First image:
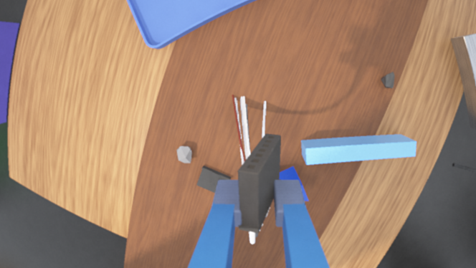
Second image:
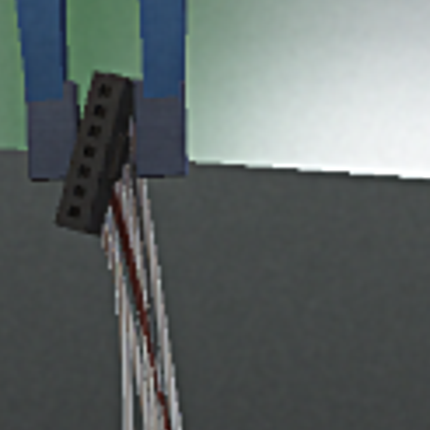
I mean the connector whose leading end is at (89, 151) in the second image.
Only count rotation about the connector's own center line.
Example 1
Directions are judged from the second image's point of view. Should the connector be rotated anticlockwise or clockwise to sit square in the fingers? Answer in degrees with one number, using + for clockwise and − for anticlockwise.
-17
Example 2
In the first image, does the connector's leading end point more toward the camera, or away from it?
Toward
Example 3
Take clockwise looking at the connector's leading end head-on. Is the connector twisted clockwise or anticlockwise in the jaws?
Clockwise
